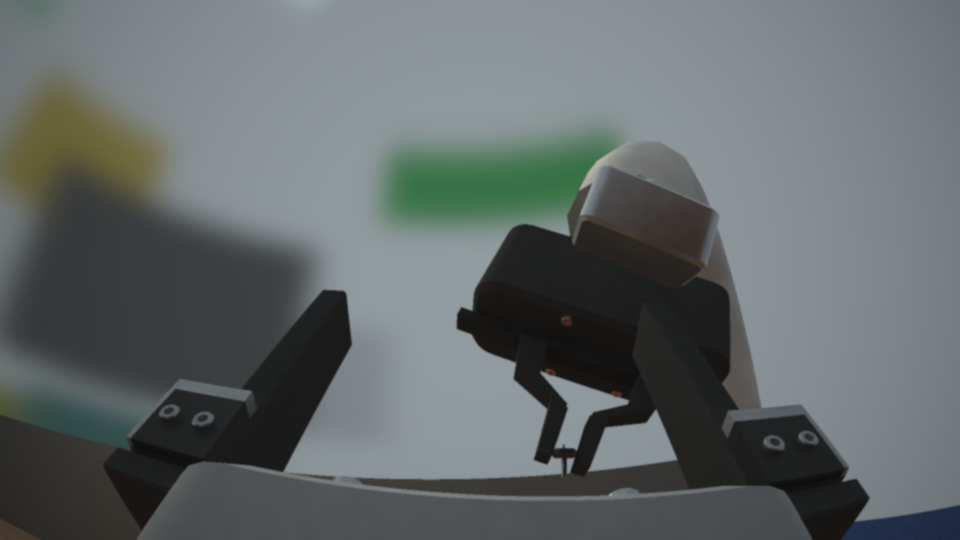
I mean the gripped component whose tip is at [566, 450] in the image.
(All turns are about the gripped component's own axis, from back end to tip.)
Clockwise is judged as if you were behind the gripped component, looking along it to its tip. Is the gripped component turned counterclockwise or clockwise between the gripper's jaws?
Clockwise
